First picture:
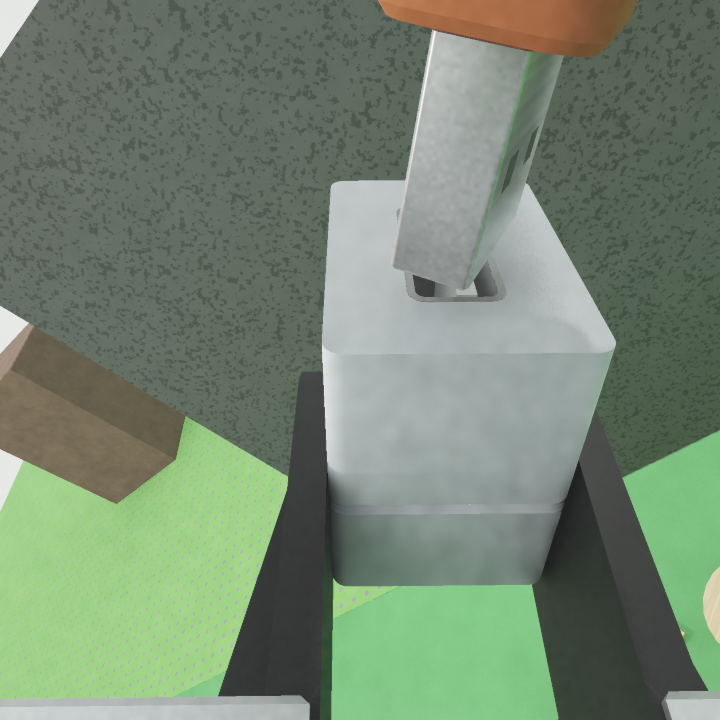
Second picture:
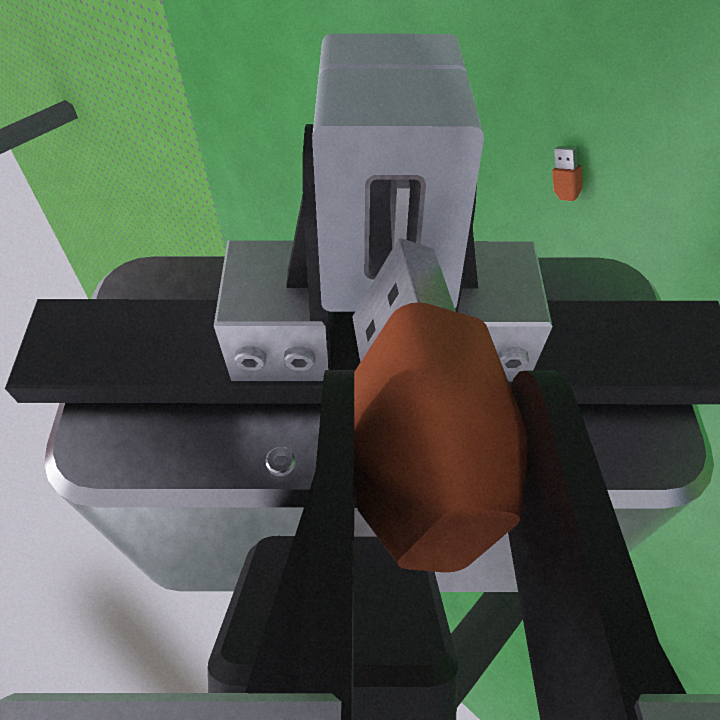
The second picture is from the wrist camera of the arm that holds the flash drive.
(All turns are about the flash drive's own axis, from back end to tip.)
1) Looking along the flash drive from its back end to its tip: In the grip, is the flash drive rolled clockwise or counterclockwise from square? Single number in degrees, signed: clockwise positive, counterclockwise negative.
+25
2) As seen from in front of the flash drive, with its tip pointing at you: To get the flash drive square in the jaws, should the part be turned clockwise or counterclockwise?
clockwise
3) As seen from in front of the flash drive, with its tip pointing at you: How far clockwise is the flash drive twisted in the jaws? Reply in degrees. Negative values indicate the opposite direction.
-25
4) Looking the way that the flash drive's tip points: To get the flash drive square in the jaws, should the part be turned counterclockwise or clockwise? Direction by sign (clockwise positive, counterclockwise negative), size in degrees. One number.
-25
